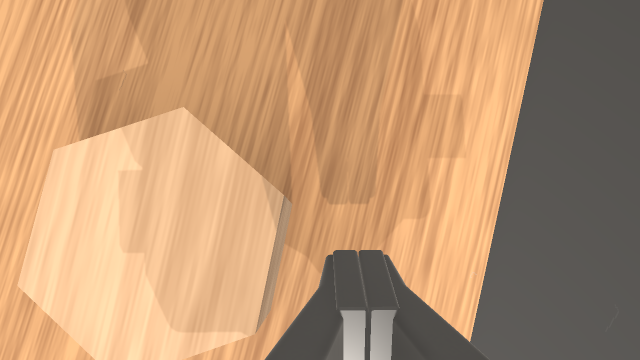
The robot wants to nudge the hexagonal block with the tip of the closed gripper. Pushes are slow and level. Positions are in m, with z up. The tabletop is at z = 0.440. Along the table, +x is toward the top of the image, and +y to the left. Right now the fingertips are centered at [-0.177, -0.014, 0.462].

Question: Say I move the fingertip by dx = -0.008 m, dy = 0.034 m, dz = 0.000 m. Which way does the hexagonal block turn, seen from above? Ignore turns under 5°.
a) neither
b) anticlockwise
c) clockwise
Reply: c

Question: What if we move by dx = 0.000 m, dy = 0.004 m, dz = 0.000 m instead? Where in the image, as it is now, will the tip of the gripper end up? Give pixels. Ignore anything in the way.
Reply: [341, 292]
